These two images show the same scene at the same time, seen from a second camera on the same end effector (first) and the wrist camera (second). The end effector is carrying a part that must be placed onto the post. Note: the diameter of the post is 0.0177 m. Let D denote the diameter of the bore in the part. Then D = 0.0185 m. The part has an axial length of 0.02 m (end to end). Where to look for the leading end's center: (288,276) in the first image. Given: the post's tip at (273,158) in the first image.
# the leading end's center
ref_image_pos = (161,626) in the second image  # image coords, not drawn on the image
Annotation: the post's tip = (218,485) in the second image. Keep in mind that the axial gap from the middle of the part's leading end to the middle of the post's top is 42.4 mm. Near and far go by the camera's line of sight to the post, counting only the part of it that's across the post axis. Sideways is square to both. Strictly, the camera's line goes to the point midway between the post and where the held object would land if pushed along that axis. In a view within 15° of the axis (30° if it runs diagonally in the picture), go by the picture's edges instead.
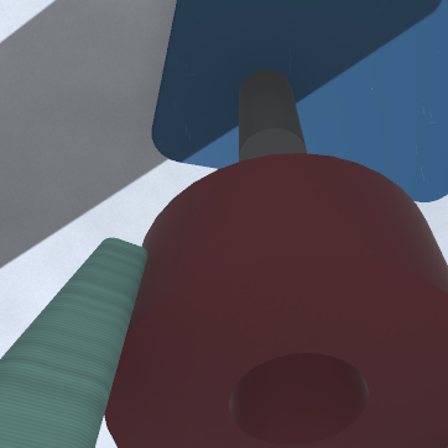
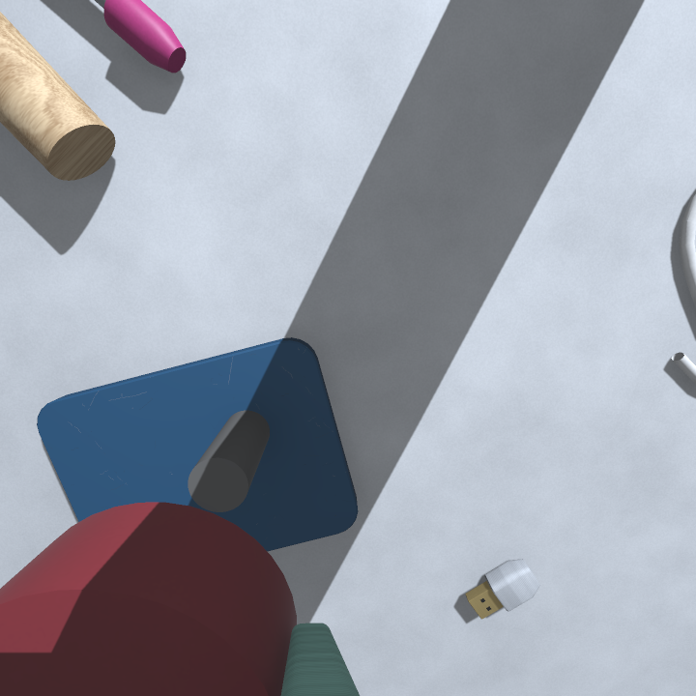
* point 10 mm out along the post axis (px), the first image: (276,182)
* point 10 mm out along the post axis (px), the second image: (207,506)
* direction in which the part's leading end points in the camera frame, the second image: [-0.03, -0.14, 0.99]
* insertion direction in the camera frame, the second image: [-0.03, -0.19, 0.98]
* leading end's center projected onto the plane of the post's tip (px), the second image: (225,495)
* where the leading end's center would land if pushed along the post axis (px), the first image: (272,145)

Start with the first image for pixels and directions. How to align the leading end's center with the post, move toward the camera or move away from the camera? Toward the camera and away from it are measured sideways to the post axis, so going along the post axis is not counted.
away

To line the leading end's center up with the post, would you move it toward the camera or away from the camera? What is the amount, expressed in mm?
away, 3.8 mm

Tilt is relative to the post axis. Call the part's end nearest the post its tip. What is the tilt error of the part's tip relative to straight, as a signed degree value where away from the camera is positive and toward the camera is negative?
-3°

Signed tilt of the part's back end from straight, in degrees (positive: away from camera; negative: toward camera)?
+3°

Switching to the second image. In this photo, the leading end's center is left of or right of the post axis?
right

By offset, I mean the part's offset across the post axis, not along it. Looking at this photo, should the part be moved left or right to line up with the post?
It should be moved left.

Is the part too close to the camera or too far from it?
Too far

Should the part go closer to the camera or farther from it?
Closer
